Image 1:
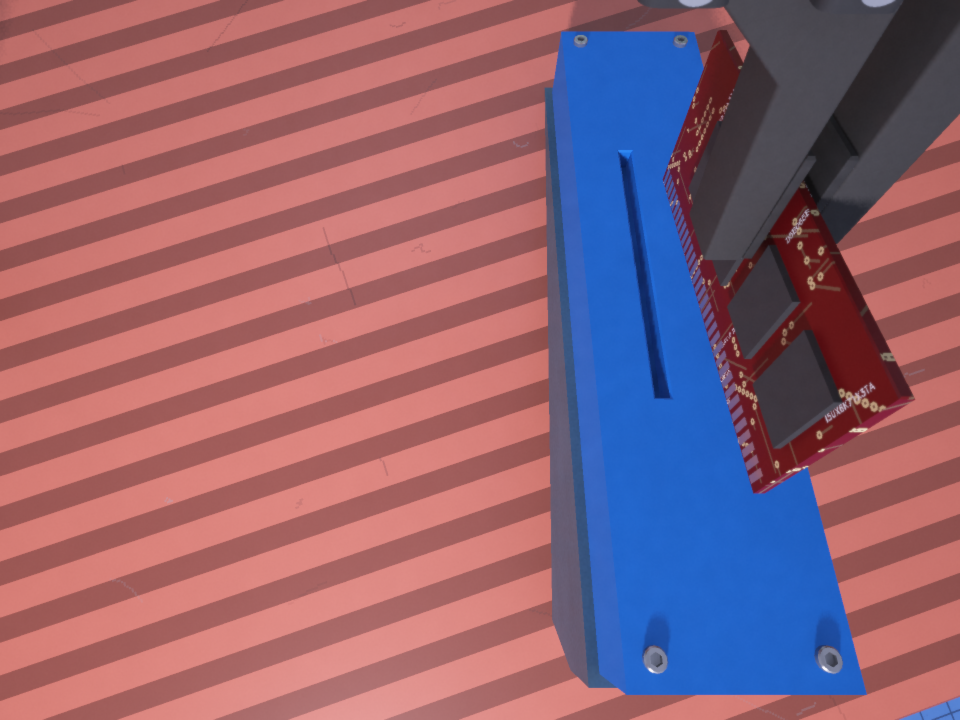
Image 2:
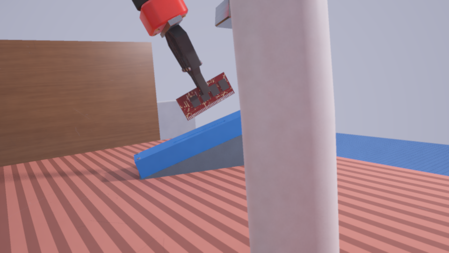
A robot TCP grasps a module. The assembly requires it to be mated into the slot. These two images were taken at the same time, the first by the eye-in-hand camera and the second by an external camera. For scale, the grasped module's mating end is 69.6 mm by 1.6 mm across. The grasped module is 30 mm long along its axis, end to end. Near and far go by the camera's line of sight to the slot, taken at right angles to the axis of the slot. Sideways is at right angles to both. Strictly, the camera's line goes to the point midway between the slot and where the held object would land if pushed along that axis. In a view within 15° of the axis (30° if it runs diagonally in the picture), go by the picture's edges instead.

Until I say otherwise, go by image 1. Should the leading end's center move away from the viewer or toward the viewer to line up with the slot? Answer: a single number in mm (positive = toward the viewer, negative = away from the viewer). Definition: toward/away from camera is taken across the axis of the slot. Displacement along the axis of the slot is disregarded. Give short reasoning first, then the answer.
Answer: Image 1: leading end at (702, 305), slot at (642, 259)
Image 2: leading end at (211, 106), slot at (199, 131)
Let g be the gap along the axis, d the offset away from image 1's camera, and s the offset to the right in image 1
s ≈ 15.5 mm
In image 1 it looks -3.1 mm out along the axis: 0.62 g + 0.78 d - 0.07 s = -3.1
In image 2 it looks 23.4 mm out along the axis: 0.98 g + 0.09 d + 0.18 s = 23.4
Solving: g = 22.9 mm, d = -20.8 mm
Answer: -20.8
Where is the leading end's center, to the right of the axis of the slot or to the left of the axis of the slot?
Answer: Right
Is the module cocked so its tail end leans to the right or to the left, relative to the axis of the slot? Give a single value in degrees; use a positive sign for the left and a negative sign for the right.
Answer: 5
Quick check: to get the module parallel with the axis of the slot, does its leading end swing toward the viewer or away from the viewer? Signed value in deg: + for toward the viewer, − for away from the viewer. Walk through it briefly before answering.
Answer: Leading end at (702, 305)
10 mm back along its center line: (725, 268)
If it were straight, that would be at (727, 275)
The difference has a component of 5.6 px away from the viewer
At about 4.86 px/mm, that's 5.6 / 4.86 = 1.2 mm
Its tail end leans asin(1.2 / 10) = 7° that way, so its leading end points toward the viewer
Answer: -7
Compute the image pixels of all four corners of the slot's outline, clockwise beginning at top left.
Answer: (619, 151), (631, 151), (670, 397), (655, 397)
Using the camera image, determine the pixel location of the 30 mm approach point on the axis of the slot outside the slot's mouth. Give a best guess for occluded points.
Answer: (689, 168)
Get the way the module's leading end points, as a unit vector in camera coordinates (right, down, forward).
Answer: [0.00, 0.53, 0.85]
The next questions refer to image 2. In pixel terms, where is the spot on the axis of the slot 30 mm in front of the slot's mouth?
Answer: (190, 109)
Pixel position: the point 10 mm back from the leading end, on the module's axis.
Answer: (207, 99)
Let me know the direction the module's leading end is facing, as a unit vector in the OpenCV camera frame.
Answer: [0.46, 0.85, 0.25]
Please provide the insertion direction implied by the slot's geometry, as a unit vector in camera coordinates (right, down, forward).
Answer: [0.34, 0.92, 0.21]
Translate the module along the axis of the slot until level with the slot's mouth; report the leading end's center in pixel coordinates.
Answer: (218, 123)
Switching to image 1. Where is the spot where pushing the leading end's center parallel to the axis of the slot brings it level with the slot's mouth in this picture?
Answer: (661, 356)
